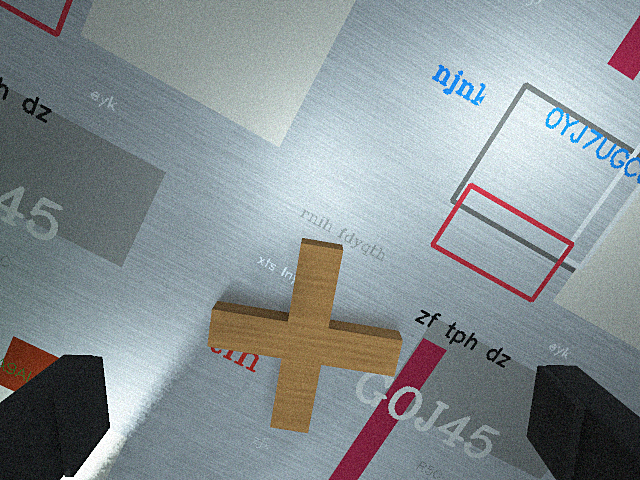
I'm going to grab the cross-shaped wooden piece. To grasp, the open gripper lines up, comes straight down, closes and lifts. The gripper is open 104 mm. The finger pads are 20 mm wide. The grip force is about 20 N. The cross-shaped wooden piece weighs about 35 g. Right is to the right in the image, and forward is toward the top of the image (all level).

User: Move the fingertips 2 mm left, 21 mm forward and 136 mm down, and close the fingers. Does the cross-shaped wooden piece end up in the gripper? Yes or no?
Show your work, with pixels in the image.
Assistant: Open fingertips: (223, 213) and (413, 217)
Their height above the table: 4 mm
Way in: clear.
Between the pads: nothing. They close 3 mm to the side of it.
Answer: No
